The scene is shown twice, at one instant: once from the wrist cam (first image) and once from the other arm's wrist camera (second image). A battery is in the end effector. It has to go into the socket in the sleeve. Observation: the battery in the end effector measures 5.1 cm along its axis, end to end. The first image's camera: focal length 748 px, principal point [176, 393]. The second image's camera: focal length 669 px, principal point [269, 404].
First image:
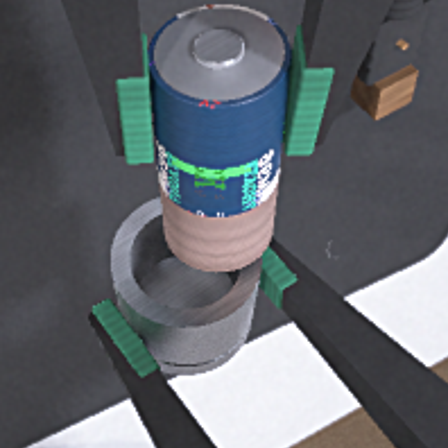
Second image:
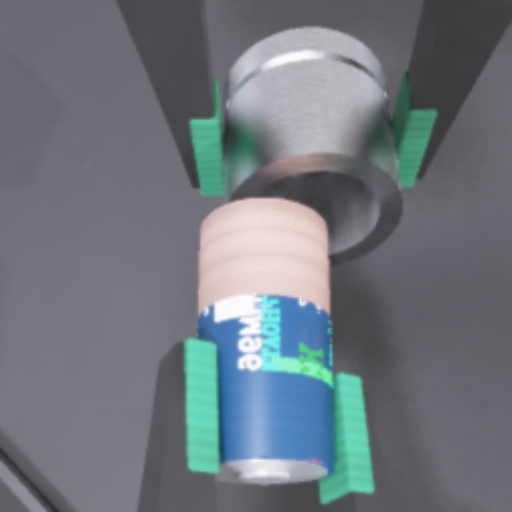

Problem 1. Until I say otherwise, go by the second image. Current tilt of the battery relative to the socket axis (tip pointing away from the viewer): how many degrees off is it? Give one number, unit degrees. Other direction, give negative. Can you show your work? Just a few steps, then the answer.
Tip at [263, 232]
50 mm back along its center line: [264, 473]
If it were straight, that would be at [274, 465]
The difference has a component of 9.6 px away from the viewer
At about 1.69 px/mm, that's 9.6 / 1.69 = 5.7 mm
Its rear end leans asin(5.7 / 50) = 7° that way, so its tip points toward the viewer
Final answer: -7

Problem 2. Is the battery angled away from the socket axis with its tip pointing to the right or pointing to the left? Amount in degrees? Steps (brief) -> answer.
Tip at [263, 232]
50 mm back along its center line: [264, 473]
If it were straight, that would be at [274, 465]
The difference has a component of 11.6 px to the left
At about 5.53 px/mm, that's 11.6 / 5.53 = 2.1 mm
Its rear end leans asin(2.1 / 50) = 2° that way, so its tip points to the right
Final answer: Right, 2°
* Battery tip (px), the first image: [218, 227]
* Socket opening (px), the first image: [186, 257]
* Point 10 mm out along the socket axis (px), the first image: [186, 236]
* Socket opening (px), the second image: [313, 218]
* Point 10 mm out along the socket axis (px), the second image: [316, 258]
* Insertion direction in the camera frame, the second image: [-0.04, -0.92, 0.39]
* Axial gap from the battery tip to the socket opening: 2.1 mm
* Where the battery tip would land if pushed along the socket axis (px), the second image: [263, 224]
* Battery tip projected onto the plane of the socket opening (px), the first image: [217, 232]

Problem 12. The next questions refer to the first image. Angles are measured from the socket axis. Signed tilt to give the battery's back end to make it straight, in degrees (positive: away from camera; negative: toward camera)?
-7°

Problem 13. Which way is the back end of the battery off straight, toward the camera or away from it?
Away from the camera, by 7°.

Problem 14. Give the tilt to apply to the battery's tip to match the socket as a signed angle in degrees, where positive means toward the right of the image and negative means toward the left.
-2°

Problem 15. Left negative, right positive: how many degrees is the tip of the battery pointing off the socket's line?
2°

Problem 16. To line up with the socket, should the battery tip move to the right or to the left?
Left

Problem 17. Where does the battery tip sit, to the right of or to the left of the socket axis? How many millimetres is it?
Right, 7.4 mm
